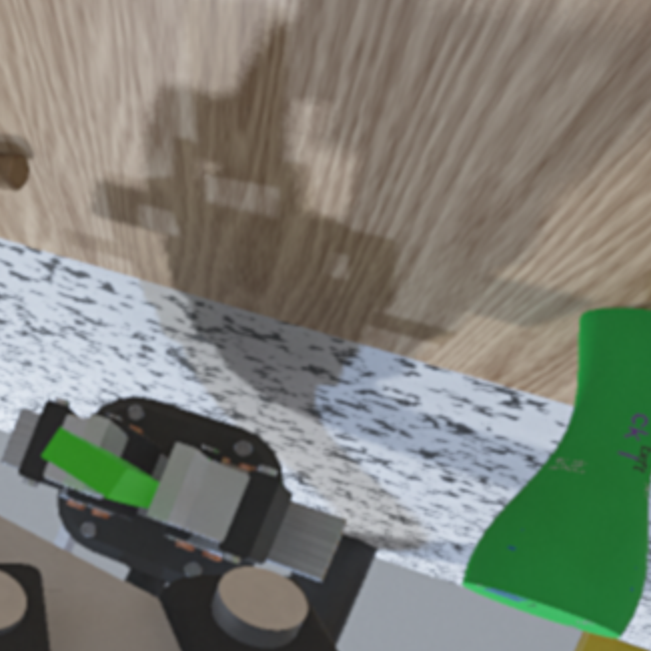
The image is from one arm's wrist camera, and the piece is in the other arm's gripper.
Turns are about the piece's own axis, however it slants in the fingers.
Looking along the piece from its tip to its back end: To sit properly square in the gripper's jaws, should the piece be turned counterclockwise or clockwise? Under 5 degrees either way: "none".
counterclockwise

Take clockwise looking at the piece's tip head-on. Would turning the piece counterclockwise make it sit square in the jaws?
yes

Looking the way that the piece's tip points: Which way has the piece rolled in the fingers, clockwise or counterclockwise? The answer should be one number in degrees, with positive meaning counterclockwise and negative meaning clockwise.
12
